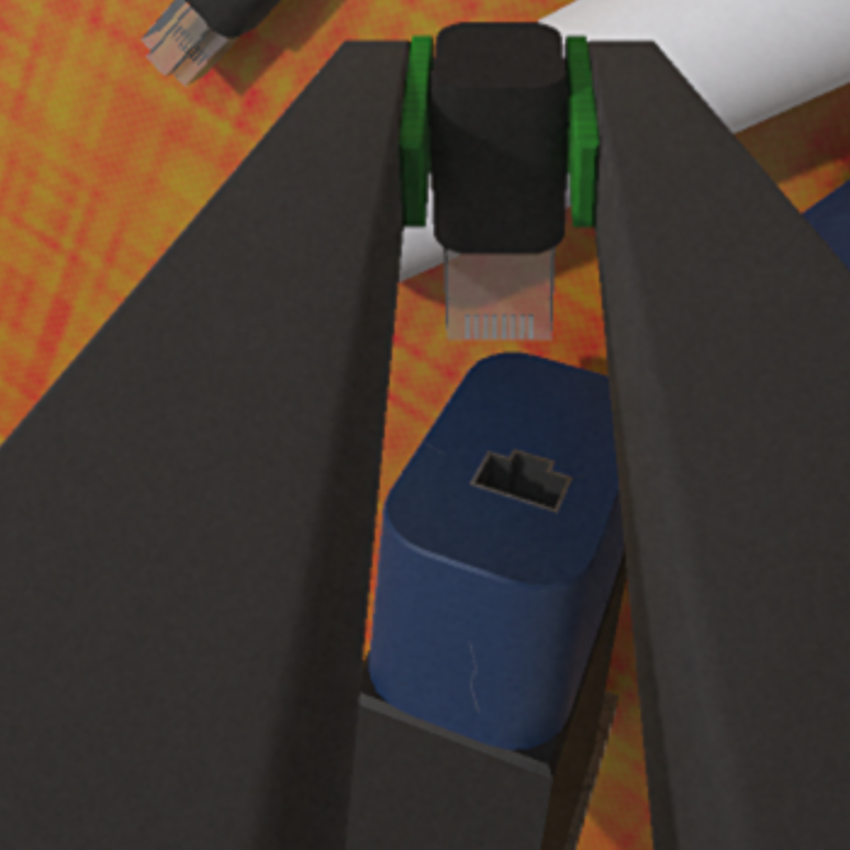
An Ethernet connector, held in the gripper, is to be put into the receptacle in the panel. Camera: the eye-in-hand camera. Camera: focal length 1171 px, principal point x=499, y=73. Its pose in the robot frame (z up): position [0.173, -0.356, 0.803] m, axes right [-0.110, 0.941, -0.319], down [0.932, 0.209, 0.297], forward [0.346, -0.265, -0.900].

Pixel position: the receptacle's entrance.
x=521, y=481
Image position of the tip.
x=499, y=320
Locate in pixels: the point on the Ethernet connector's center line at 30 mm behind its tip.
x=499, y=96
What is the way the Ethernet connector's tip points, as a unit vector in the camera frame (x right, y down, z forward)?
[0.00, 0.85, 0.52]
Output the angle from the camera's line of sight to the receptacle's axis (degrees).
51 degrees
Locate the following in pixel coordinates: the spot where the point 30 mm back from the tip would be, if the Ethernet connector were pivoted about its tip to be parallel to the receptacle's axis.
x=530, y=72
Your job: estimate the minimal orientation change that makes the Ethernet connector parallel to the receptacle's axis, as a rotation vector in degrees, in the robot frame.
[0, -13, -2]
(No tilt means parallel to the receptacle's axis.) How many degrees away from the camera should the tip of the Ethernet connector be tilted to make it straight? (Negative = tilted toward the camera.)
-12°
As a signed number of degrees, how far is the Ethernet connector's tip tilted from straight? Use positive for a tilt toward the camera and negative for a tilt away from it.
-12°
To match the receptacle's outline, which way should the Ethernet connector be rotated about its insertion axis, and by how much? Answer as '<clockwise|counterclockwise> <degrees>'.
clockwise 19
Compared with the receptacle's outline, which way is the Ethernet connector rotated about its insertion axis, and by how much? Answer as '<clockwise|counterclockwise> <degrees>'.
counterclockwise 19
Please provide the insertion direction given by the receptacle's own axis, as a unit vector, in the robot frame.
[1.00, 0.00, 0.00]
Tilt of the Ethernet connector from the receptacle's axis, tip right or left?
right
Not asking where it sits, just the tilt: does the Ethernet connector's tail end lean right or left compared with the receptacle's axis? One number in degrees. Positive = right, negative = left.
-5
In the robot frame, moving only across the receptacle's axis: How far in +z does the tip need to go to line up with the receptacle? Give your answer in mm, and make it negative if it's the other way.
-24
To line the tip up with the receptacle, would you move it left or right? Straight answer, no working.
right
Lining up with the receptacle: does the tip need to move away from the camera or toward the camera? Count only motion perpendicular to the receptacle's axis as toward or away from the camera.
away
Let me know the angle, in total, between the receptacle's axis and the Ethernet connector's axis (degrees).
13 degrees
